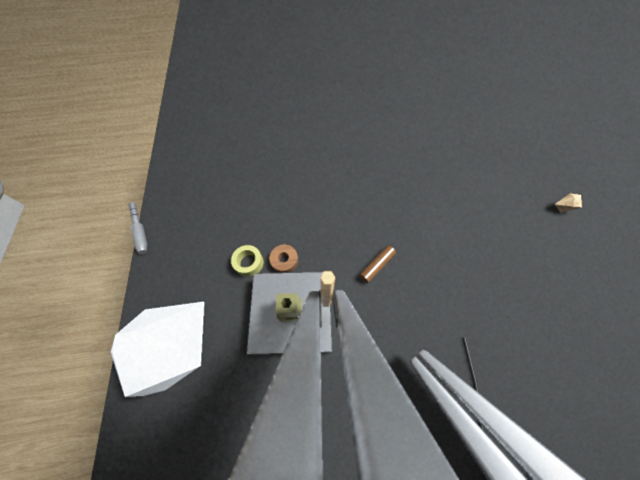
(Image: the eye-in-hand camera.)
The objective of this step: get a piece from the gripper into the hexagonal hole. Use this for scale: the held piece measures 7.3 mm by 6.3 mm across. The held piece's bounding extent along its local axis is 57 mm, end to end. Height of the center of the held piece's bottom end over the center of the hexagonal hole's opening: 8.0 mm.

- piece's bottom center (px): (326,302)
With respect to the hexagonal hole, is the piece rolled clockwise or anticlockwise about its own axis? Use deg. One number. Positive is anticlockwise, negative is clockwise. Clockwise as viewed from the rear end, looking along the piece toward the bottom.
0
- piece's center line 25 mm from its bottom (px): (326,293)
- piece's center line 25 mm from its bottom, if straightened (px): (326,293)
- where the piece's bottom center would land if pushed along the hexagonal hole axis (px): (325,304)
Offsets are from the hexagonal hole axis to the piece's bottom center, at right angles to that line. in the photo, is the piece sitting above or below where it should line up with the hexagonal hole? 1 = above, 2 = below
2
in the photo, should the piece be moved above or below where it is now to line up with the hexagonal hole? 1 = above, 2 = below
1
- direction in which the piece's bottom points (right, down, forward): [0.00, 0.43, 0.90]
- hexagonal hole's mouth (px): (286,303)
